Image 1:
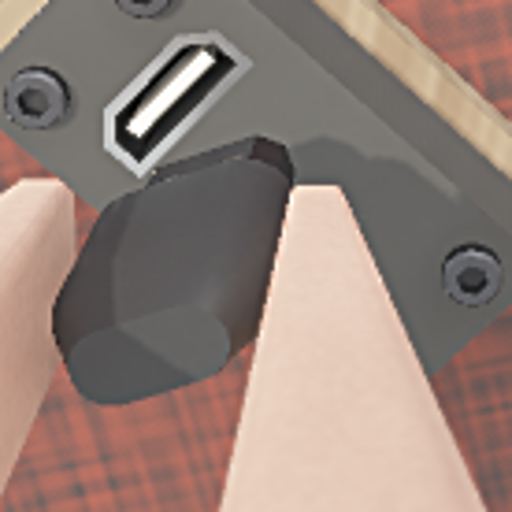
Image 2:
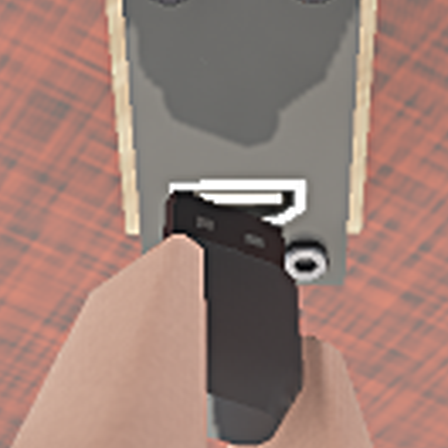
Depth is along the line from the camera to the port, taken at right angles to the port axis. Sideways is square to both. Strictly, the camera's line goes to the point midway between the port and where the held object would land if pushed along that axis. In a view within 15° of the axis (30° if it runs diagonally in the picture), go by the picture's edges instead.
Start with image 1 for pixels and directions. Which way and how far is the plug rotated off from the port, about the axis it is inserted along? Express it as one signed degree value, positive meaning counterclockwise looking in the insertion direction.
-27°
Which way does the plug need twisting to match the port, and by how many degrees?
Counterclockwise, 27°
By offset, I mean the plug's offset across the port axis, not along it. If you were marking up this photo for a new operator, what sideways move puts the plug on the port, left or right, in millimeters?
Left, 6.8 mm
